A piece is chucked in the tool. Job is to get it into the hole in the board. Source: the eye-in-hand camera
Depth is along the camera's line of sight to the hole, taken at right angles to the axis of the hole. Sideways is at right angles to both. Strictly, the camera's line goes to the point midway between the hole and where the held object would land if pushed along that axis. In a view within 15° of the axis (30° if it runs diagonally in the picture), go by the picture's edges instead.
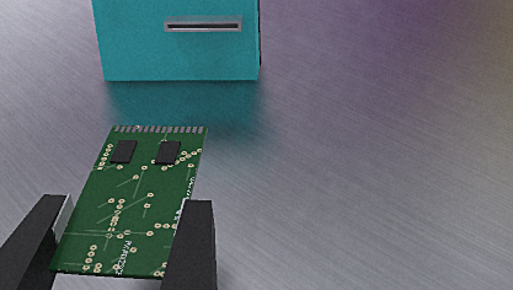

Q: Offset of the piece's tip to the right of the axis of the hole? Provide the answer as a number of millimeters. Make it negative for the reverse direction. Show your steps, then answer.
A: Leading end at [159, 127], hole at [202, 26]
Gap along the axis ≈ 85.1 mm
Pushed straight in, it lands at [201, 22]
Its miss has a component of 1.7 px to the left
Scale that way ≈ 2.21 px/mm
Offset = 1.7 / 2.21 = 0.8 mm
Answer: -0.8

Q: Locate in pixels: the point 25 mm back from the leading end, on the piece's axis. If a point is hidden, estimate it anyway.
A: [142, 174]

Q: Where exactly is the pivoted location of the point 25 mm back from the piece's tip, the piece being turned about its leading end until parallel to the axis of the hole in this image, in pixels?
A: [142, 174]

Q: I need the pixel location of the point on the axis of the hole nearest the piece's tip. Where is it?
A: [160, 132]
